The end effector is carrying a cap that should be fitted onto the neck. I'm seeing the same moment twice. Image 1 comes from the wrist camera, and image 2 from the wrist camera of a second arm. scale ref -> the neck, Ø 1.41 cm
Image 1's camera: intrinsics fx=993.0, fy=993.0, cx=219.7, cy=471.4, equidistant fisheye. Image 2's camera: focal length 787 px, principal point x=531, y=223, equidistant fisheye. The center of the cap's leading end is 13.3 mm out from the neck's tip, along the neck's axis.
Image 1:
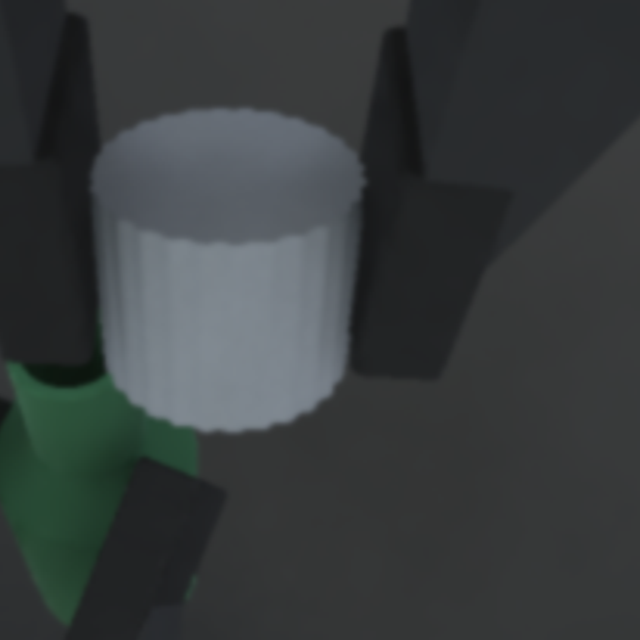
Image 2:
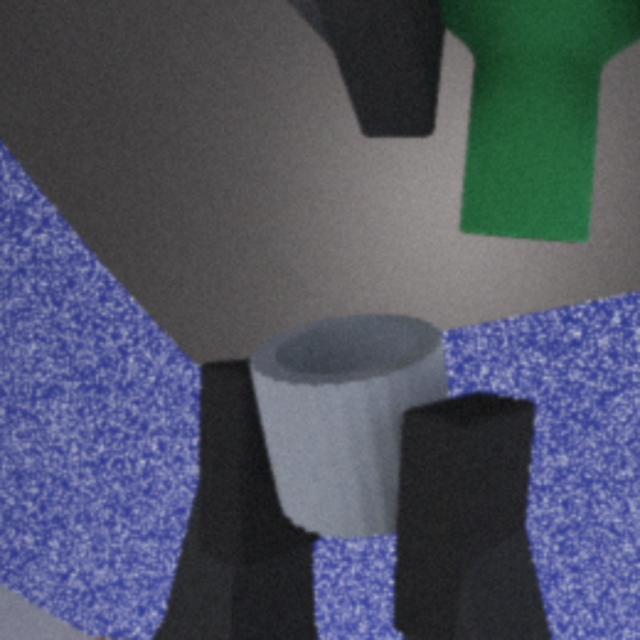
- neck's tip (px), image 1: x=70, y=341
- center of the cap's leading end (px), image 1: x=225, y=347
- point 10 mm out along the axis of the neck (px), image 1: x=58, y=284
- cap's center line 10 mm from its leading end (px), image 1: x=226, y=253
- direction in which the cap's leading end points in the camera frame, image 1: [0.00, 0.68, 0.73]
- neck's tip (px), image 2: x=523, y=237
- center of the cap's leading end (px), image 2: x=345, y=345
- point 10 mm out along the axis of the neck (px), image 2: x=516, y=330
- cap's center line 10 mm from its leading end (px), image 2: x=358, y=427
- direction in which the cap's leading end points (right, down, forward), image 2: [-0.07, -0.97, -0.22]
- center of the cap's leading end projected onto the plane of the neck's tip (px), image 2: x=354, y=223
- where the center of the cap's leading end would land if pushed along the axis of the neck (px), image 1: x=222, y=419

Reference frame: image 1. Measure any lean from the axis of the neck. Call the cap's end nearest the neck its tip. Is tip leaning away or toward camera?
toward

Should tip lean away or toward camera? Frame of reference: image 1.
away

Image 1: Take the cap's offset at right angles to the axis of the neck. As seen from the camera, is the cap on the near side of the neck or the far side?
near

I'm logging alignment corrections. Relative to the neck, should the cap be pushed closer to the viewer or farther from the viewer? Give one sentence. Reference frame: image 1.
It should be pushed farther from the viewer.
